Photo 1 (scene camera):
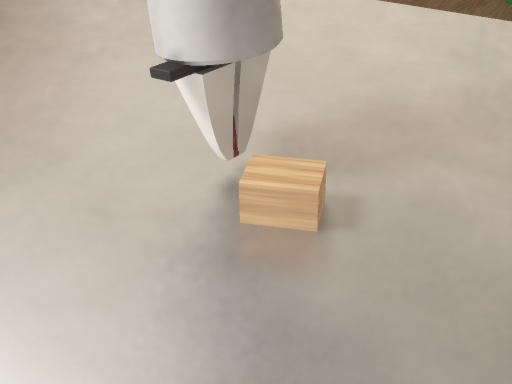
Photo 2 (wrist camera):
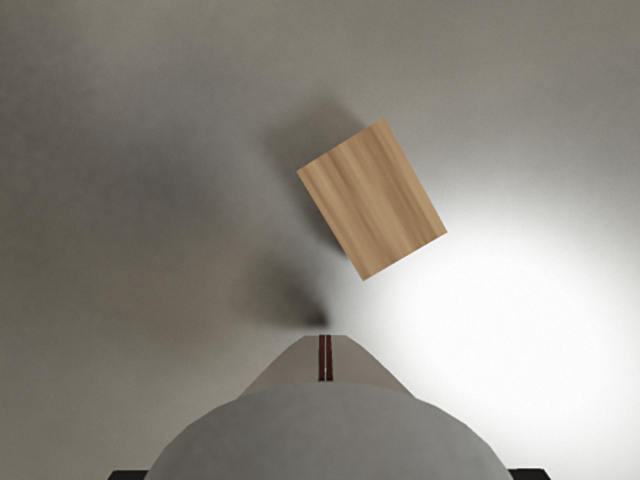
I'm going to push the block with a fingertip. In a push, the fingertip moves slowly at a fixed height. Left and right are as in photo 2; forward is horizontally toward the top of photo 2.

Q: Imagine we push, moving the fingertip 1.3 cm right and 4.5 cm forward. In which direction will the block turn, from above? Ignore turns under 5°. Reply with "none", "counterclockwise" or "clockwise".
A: counterclockwise

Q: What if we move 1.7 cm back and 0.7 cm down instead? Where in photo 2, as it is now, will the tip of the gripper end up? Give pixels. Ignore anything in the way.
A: [324, 369]

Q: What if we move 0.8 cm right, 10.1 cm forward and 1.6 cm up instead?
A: [351, 62]
